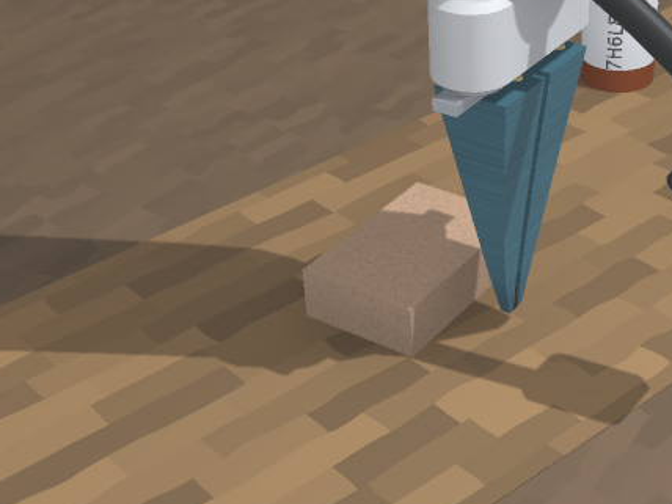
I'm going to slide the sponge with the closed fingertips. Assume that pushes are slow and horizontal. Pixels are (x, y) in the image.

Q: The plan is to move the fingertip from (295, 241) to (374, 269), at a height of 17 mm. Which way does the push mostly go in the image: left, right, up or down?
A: right

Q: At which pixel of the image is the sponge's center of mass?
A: (414, 264)

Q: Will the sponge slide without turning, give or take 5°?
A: No.
